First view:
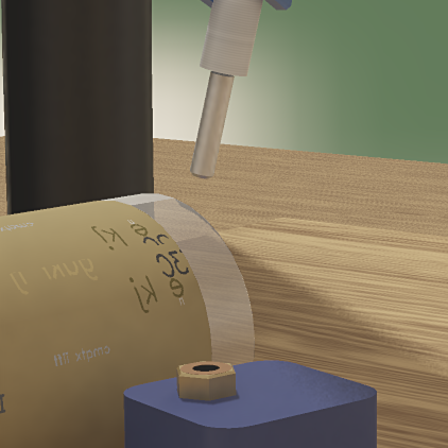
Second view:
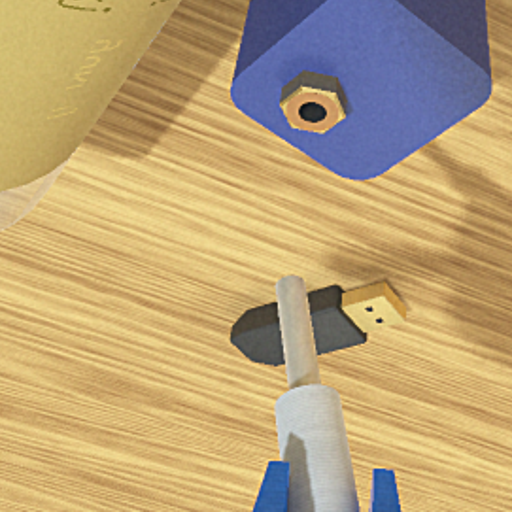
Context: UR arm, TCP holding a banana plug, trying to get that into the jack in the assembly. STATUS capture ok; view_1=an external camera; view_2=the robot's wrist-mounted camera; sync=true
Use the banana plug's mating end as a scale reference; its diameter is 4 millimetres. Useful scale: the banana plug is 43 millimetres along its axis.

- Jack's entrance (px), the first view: [205, 368]
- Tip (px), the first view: [200, 176]
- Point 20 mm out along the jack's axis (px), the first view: [203, 251]
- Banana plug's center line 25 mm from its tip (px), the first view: [232, 28]
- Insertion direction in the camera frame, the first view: [0.00, 0.99, 0.14]
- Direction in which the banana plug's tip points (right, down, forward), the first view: [-0.22, 0.96, 0.15]
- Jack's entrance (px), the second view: [312, 112]
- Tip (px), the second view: [289, 281]
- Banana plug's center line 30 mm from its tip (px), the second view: [321, 502]
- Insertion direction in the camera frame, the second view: [0.05, -0.65, 0.75]
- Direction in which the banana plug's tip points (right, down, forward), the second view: [-0.17, -0.64, 0.75]
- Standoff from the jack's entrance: 32 mm
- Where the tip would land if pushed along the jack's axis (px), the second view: [310, 112]
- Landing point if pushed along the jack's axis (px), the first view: [204, 368]

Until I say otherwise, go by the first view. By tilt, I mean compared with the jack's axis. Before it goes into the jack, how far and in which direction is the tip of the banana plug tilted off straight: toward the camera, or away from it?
2° away from the camera

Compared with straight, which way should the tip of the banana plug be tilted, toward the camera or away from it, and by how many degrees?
Toward the camera, 2°

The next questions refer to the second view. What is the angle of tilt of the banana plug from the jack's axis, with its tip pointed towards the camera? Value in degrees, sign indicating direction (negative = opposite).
-2

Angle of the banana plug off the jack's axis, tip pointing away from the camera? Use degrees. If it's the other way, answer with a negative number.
2

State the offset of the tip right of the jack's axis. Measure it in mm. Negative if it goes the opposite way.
0
